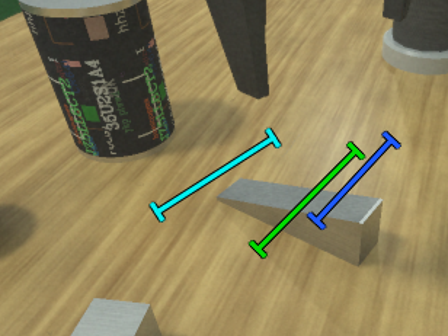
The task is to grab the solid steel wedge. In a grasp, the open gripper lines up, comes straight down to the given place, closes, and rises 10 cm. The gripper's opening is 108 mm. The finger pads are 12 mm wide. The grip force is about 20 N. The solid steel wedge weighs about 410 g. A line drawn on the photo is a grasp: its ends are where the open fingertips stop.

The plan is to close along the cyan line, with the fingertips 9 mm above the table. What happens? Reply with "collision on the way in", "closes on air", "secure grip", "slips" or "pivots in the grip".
closes on air
